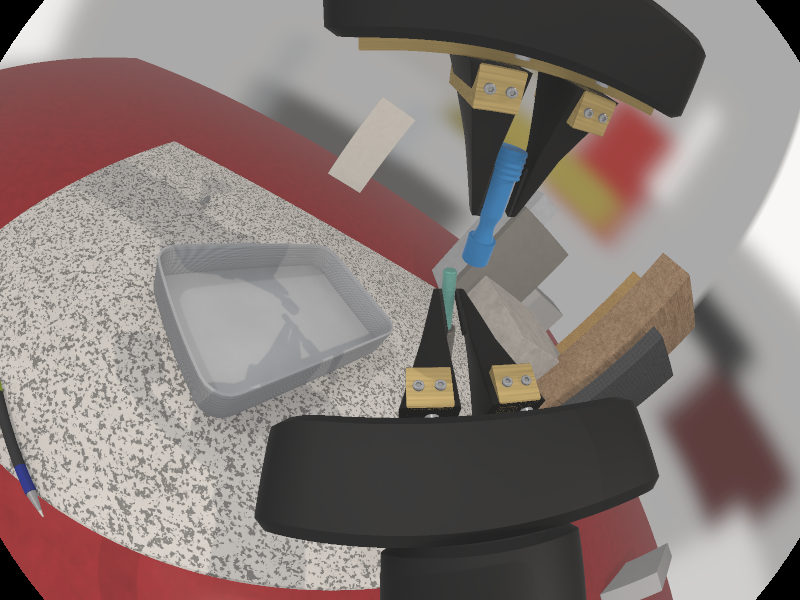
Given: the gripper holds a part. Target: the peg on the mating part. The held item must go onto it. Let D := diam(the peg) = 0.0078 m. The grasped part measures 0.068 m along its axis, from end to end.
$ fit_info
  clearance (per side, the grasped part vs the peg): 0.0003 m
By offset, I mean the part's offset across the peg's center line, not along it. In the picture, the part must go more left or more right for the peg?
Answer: More left
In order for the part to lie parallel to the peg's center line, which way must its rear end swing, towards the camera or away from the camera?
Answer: Away
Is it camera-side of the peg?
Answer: No.
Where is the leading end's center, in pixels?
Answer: (474, 259)
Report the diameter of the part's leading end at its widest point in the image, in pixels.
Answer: 27 px
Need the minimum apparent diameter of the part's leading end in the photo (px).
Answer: 15 px
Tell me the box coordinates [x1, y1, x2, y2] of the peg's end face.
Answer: [444, 267, 456, 272]
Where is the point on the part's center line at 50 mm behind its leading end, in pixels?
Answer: (501, 180)
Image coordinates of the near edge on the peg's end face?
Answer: (449, 272)
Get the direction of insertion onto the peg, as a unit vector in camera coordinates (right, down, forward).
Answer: [0.00, 0.86, 0.51]
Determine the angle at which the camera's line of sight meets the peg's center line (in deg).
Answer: 65.9 degrees
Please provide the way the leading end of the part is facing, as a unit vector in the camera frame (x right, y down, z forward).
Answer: [-0.13, 0.69, 0.71]
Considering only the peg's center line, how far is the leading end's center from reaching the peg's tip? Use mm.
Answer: 3.0 mm
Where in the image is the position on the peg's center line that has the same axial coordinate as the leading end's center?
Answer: (450, 264)
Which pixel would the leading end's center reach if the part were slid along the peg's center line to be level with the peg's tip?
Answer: (474, 264)
